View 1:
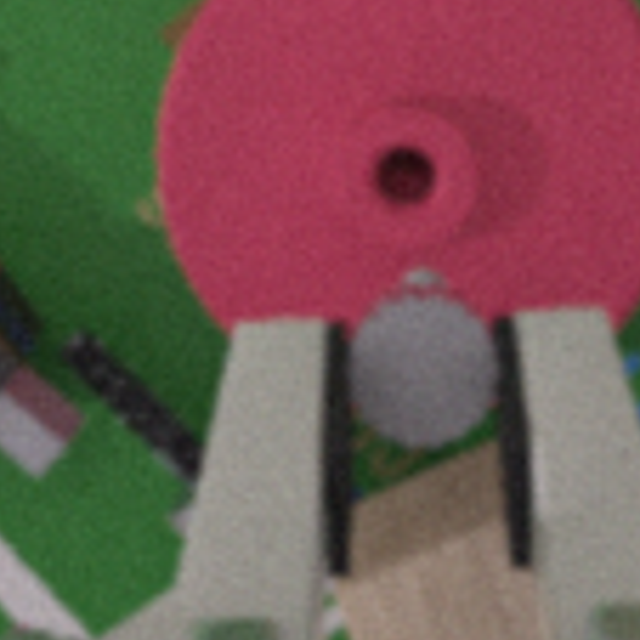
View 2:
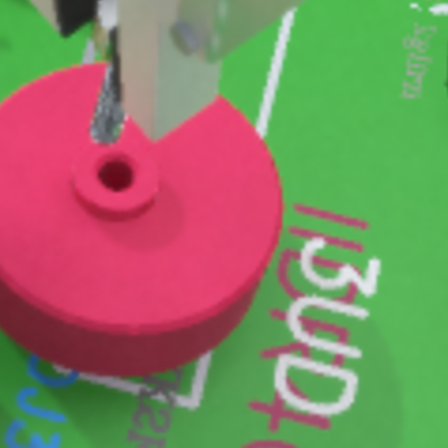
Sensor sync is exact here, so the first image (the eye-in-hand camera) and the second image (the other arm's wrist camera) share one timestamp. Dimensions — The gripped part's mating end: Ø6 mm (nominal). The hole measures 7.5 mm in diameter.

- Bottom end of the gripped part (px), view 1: [423, 295]
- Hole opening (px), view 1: [406, 179]
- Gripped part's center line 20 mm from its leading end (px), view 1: [423, 341]
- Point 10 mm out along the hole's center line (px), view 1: [406, 202]
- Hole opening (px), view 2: [117, 172]
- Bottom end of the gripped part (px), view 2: [104, 133]
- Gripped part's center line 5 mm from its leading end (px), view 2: [109, 116]
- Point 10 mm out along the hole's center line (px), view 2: [123, 143]
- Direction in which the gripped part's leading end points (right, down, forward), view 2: [-0.12, 0.48, 0.87]
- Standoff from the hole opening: 21 mm
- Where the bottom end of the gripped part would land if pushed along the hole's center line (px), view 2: [92, 196]
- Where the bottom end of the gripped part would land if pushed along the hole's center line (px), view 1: [423, 239]
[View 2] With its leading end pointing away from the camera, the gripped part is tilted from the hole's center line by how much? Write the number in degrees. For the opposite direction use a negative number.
-4.0
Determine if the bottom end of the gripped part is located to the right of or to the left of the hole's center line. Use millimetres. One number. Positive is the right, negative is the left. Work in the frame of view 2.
-4
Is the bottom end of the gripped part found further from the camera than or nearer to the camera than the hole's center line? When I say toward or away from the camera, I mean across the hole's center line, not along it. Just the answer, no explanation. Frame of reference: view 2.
Nearer
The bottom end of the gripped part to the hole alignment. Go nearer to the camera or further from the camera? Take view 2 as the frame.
Further
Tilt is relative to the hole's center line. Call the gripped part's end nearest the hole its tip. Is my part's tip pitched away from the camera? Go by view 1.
Yes.
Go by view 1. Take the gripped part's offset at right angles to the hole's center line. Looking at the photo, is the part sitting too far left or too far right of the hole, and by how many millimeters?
Too far right, 2 mm
